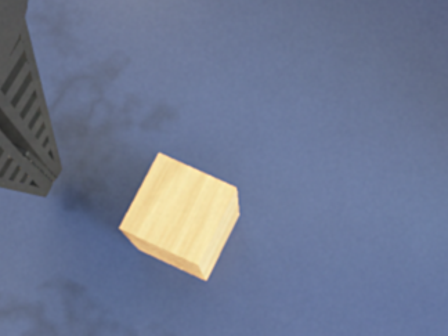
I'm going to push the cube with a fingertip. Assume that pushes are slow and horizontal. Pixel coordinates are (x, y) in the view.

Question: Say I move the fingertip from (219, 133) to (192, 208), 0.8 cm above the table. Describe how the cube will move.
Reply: It slides along with almost no turn.
